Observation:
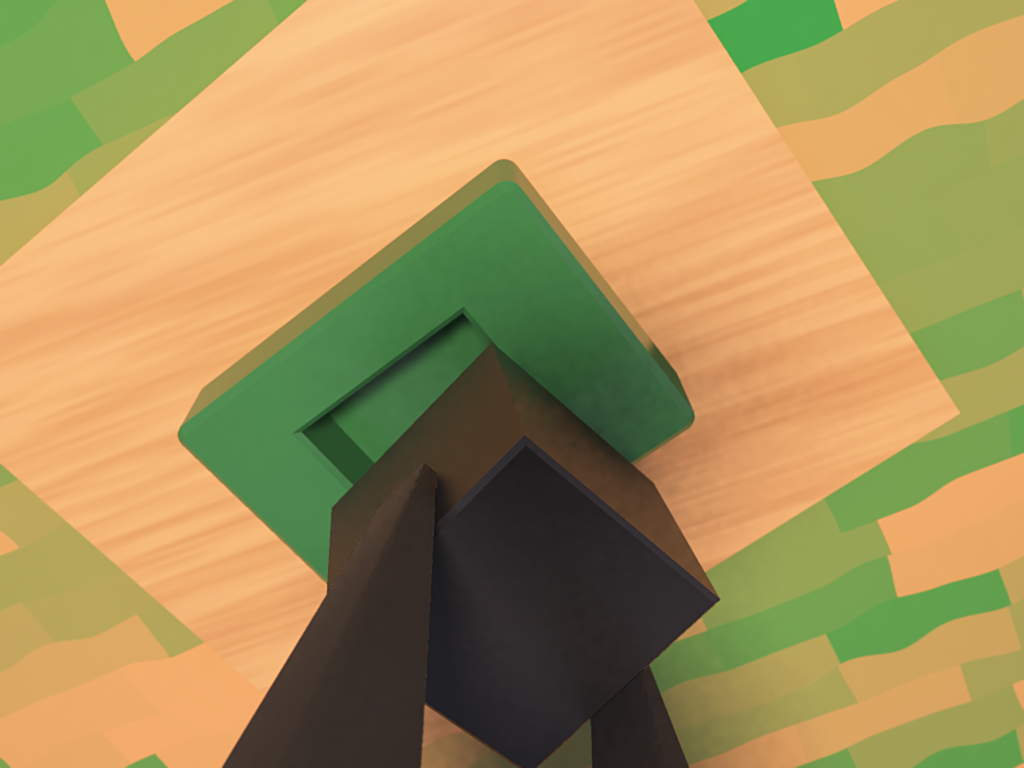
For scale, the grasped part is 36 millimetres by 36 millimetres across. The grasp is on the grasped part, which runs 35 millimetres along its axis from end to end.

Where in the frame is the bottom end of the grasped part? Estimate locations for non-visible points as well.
(495,492)

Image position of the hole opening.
(446,449)

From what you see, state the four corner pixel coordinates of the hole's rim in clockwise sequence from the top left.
(300,434), (462,314), (588,463), (431,569)

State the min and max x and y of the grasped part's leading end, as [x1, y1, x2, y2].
[338, 346, 646, 623]

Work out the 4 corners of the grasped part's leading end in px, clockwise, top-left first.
(491,346), (646,481), (498,623), (338,504)

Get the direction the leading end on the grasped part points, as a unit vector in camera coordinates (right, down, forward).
[-0.13, -0.37, 0.92]

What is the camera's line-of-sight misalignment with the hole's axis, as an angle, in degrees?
28°

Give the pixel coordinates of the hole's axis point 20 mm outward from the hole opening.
(443,507)

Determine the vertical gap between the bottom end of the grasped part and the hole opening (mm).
25.9 mm

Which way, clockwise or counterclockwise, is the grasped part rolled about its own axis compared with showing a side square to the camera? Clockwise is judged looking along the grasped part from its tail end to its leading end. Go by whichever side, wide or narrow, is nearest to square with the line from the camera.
counterclockwise

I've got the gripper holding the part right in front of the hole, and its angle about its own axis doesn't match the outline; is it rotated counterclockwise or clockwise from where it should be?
It's rotated 8° counterclockwise from where it should be.

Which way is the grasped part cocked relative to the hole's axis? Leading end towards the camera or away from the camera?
away

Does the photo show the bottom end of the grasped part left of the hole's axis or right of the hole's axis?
right

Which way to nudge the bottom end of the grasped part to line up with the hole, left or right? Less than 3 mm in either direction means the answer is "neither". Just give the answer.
left

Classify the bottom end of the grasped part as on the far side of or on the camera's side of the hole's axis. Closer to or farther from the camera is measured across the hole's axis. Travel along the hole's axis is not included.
camera's side

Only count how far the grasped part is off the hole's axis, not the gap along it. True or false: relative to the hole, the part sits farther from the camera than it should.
False

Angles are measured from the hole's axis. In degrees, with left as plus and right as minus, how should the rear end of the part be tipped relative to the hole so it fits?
+6°

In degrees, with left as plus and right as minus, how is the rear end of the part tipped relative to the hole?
-6°
